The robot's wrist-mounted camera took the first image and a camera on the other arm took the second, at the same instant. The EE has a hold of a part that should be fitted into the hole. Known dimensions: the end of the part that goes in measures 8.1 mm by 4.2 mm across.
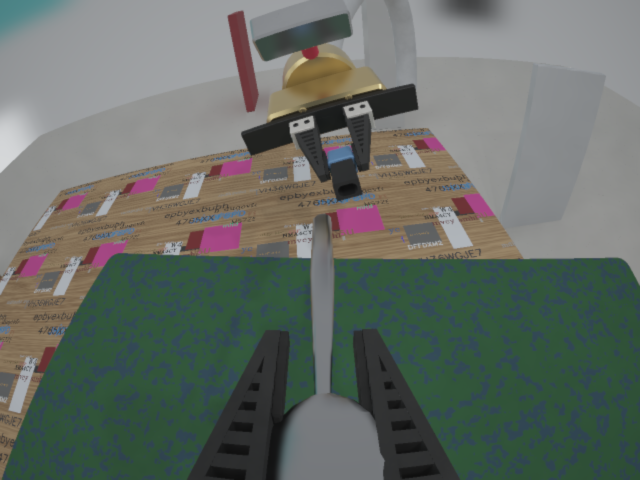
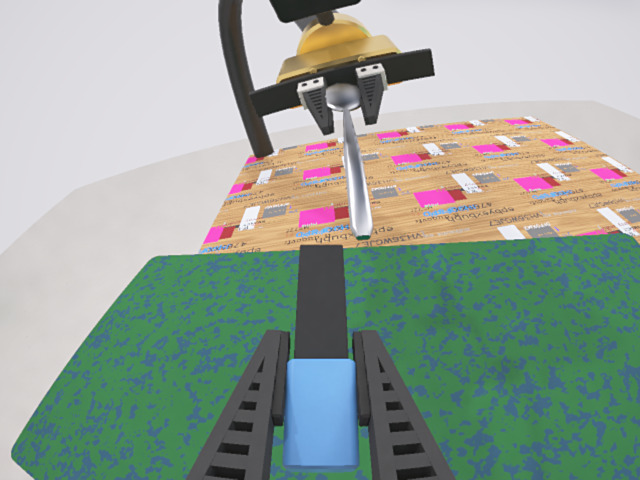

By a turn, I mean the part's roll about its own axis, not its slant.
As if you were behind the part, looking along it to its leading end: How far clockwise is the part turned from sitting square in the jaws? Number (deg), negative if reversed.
-11
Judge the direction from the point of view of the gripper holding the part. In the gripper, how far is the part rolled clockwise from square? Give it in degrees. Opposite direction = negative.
-11
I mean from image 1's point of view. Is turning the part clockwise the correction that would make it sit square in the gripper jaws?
yes
